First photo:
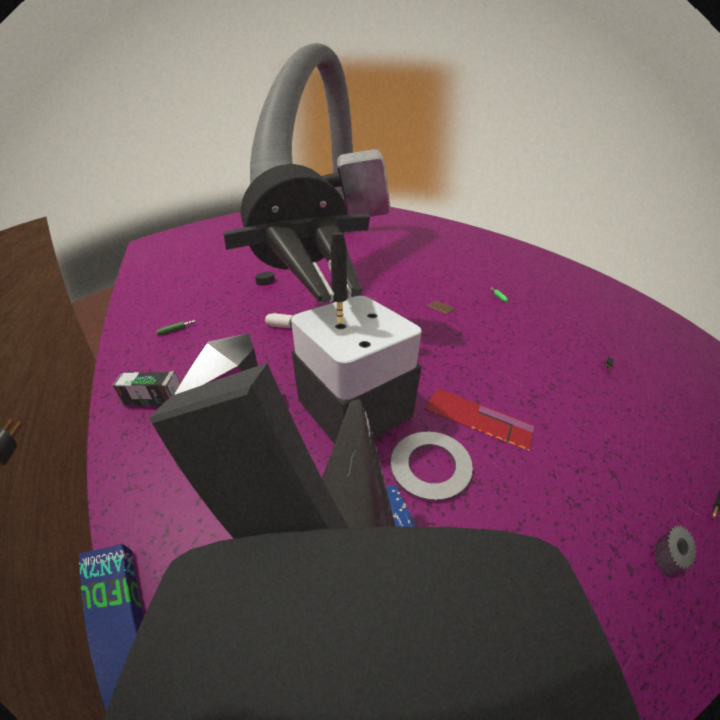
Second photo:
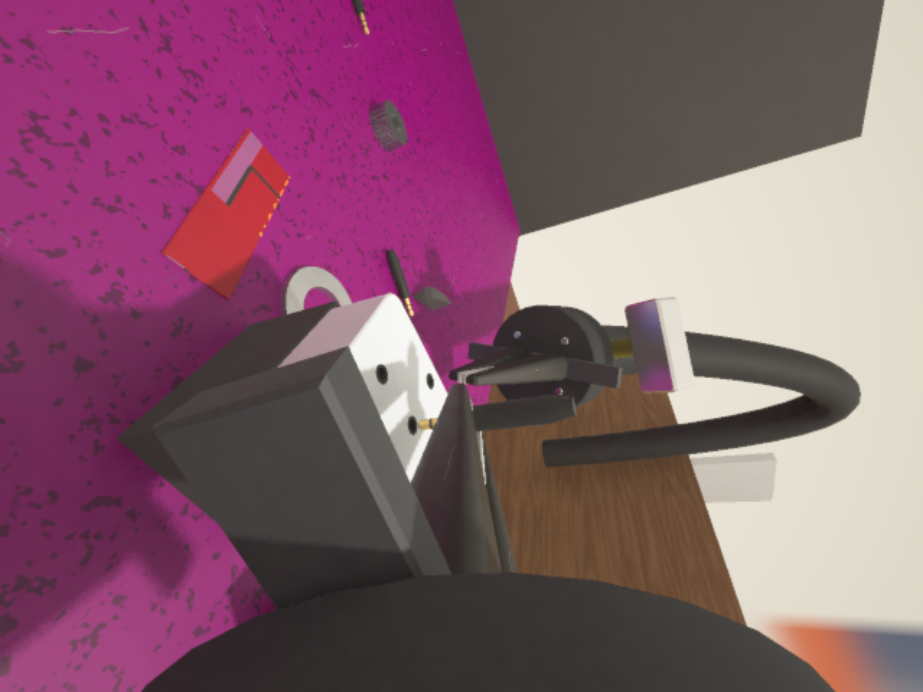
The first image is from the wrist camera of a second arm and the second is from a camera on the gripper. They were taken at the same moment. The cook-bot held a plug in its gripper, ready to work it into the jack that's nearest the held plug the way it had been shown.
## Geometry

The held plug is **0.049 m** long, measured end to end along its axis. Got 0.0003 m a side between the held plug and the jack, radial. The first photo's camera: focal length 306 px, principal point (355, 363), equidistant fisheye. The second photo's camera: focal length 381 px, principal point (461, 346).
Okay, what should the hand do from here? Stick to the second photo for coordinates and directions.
It's lined up and straight, so push it straight in.
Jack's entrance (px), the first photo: (340, 326)
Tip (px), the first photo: (340, 322)
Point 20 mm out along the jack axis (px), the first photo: (339, 293)
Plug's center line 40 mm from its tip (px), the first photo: (338, 251)
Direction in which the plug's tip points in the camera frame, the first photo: [0.00, 0.80, 0.60]
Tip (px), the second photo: (419, 425)
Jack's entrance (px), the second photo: (412, 425)
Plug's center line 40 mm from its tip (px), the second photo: (541, 410)
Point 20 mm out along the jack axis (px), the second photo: (468, 418)
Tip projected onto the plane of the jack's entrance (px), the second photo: (412, 426)
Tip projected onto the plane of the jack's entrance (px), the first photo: (340, 326)
